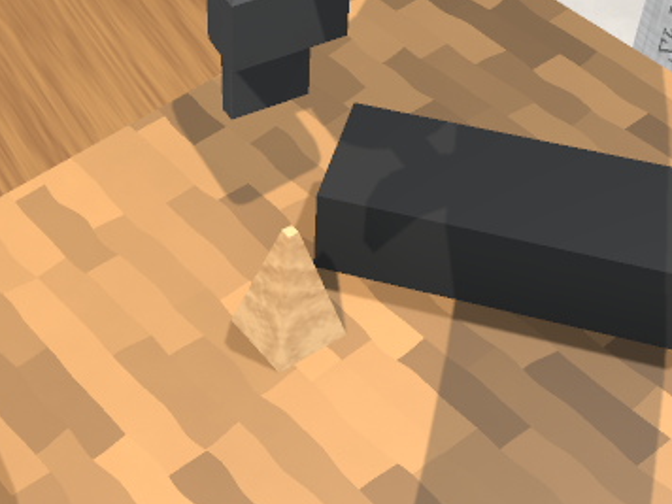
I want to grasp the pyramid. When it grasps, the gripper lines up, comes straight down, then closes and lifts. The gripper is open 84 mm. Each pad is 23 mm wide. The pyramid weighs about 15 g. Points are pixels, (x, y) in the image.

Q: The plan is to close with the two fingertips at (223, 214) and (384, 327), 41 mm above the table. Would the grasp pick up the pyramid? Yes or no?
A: Yes
